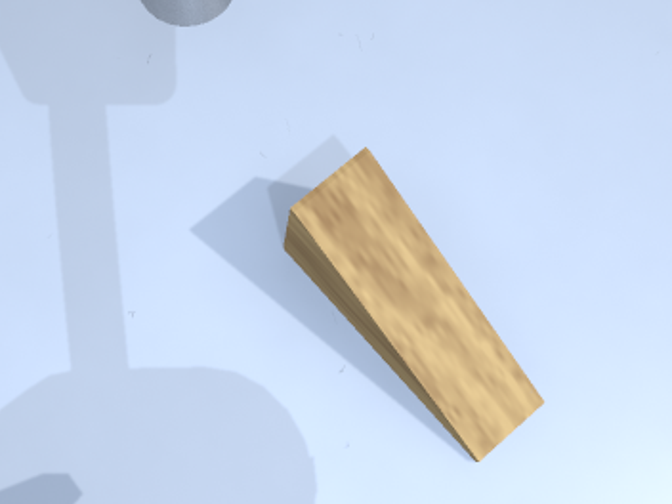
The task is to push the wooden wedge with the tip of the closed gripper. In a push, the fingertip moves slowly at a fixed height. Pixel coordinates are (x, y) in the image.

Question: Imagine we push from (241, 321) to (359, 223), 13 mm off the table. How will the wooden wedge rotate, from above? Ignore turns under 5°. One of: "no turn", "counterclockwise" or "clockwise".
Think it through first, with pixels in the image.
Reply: In the image, it goes mostly right.
The center of mass is at (389, 285).
The push's line passes above the center of mass.
Pushing right, above the center of mass, turns it clockwise.
Answer: clockwise
